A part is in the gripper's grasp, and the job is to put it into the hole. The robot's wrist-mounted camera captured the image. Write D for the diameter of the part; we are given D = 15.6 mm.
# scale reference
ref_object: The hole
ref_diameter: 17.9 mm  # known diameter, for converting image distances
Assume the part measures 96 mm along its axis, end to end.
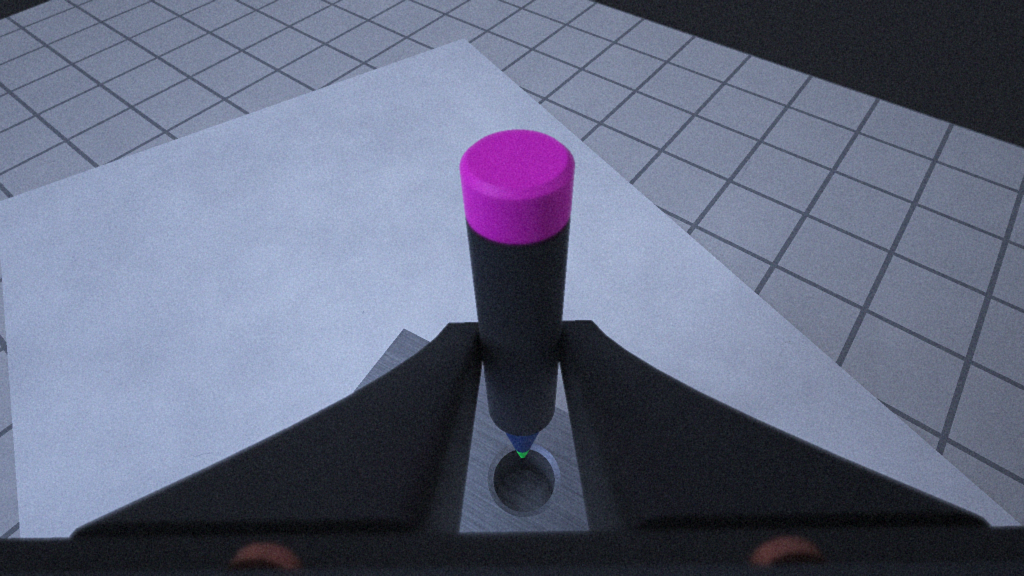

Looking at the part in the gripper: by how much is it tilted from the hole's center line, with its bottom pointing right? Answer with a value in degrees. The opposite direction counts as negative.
0
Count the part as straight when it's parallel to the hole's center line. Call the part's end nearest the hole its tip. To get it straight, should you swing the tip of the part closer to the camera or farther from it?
farther
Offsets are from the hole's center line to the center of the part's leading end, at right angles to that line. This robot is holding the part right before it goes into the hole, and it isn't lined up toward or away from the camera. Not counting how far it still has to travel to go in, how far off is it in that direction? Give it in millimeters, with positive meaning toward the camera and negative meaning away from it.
-3 mm
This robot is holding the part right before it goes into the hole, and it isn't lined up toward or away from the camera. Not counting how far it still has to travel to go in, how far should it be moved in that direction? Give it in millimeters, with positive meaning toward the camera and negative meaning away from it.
+3 mm
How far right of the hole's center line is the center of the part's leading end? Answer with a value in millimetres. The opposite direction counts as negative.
0
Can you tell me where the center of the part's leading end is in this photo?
(522, 455)
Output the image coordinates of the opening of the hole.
(524, 477)
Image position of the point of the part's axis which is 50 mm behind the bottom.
(520, 352)
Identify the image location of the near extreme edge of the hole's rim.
(524, 510)
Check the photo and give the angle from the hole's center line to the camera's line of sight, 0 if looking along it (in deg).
15°
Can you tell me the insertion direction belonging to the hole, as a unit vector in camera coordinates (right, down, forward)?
[0.02, 0.58, 0.81]
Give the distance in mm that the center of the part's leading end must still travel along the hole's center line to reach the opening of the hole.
Can't tell exactly when looking along the axis: probably 5 to 22 mm. A look from the side would help.
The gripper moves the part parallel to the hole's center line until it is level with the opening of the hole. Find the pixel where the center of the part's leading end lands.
(522, 467)
